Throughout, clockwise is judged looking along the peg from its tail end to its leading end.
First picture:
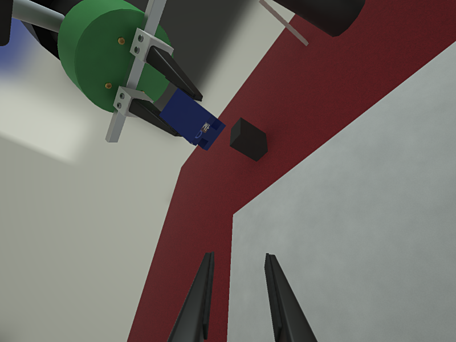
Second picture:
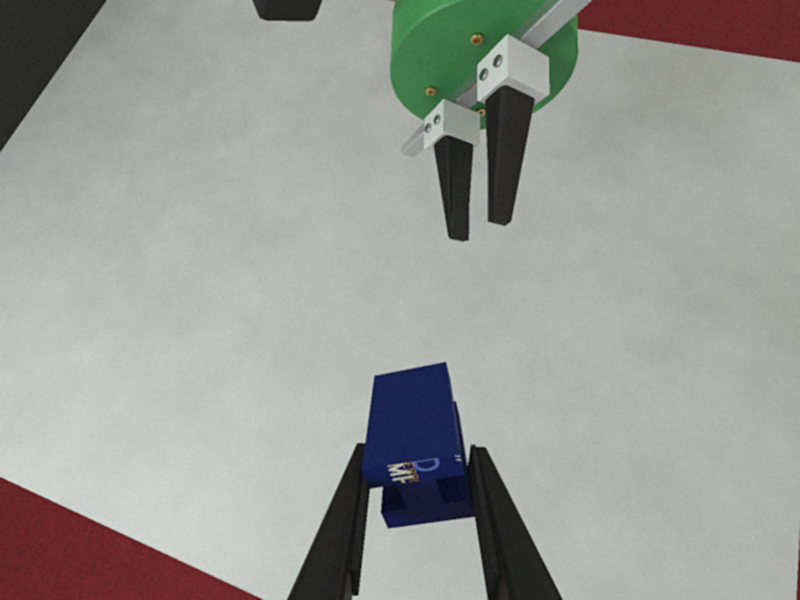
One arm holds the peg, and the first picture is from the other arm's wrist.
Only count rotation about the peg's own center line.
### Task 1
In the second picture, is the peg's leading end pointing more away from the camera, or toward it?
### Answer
Away
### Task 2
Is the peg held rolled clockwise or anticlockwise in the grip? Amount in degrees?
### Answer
15° anticlockwise
